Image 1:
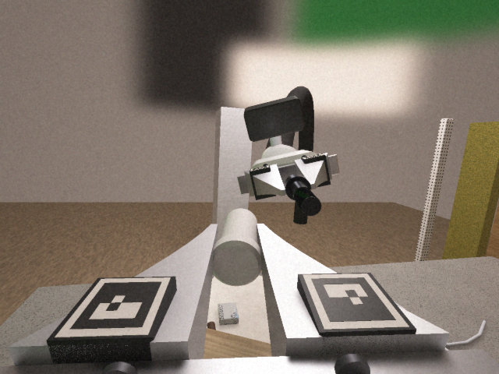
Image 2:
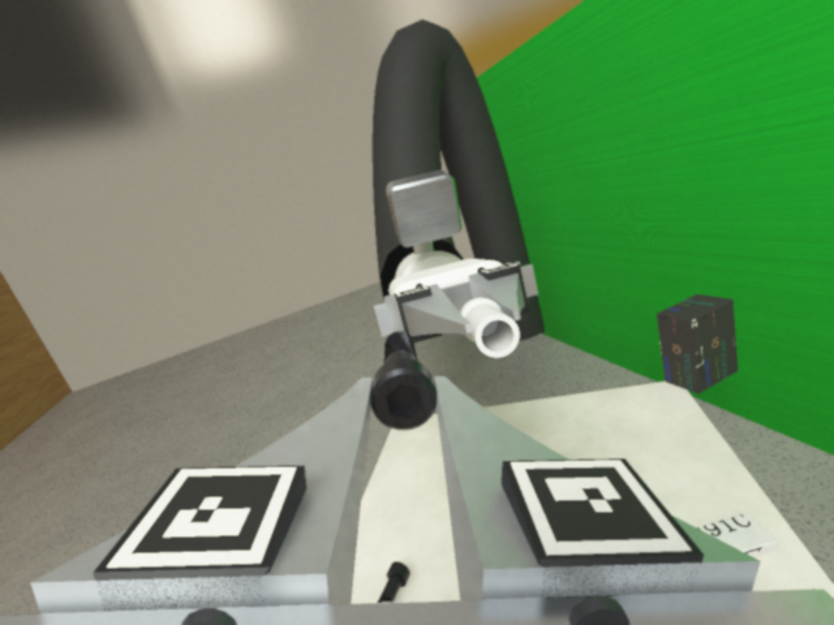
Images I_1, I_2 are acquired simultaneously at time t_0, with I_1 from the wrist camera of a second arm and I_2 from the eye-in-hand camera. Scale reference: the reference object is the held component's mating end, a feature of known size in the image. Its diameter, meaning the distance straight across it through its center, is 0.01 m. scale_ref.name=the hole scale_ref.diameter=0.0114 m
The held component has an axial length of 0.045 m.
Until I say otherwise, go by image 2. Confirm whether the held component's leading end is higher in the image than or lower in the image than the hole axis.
Lower
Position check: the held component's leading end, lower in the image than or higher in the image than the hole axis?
Lower
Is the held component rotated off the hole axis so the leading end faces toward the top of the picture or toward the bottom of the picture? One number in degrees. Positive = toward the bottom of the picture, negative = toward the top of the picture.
-3.2
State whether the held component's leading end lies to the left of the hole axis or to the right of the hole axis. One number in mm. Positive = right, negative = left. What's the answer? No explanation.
-33.9
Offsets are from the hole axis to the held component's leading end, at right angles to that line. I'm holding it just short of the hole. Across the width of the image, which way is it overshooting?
To the left.
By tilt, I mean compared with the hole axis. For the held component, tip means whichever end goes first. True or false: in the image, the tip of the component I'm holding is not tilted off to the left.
False
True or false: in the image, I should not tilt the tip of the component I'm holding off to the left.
True
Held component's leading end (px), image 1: (311, 206)
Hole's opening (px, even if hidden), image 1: (240, 223)
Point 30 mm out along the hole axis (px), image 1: (243, 201)
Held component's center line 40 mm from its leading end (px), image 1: (296, 187)
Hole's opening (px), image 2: (497, 336)
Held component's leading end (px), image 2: (399, 344)
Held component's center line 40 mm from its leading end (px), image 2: (403, 393)
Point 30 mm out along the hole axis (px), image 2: (521, 359)
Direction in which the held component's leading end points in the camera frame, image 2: [-0.06, -0.22, 0.97]
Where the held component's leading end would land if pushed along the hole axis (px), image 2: (399, 340)
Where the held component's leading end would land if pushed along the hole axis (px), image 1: (314, 211)
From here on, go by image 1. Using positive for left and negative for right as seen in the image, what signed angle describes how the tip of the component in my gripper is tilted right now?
-1.7°
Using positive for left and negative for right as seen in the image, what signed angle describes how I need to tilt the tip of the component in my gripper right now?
1.7°
